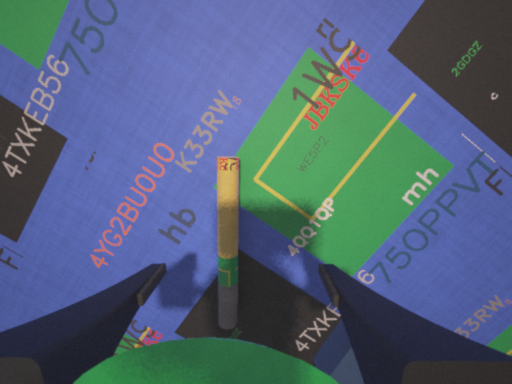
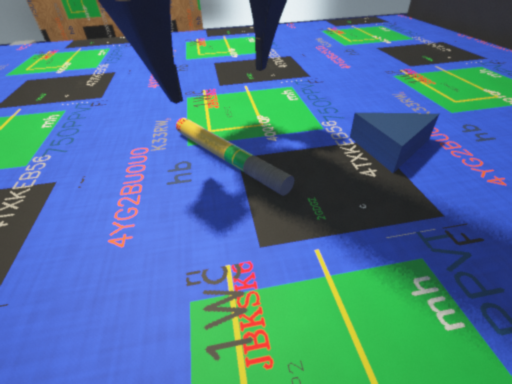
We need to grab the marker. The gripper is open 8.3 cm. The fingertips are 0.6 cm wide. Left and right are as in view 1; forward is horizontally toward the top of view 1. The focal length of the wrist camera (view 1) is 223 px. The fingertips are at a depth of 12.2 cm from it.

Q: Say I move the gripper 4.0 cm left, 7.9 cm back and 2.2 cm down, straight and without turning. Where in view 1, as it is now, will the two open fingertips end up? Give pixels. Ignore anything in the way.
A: (134, 346) and (247, 347)

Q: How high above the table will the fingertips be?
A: 3.7 cm

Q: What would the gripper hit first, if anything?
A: Nothing
